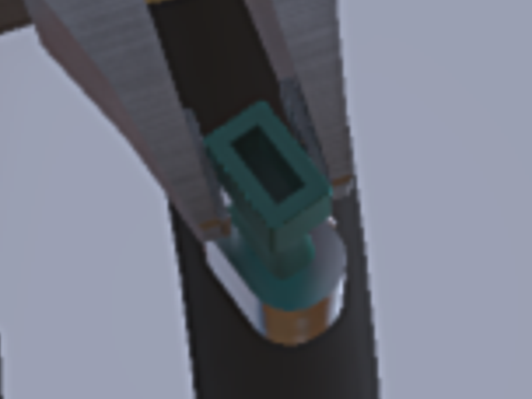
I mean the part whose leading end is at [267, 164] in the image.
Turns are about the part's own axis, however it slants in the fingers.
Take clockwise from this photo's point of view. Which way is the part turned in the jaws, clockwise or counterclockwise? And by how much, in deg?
16.8° counterclockwise
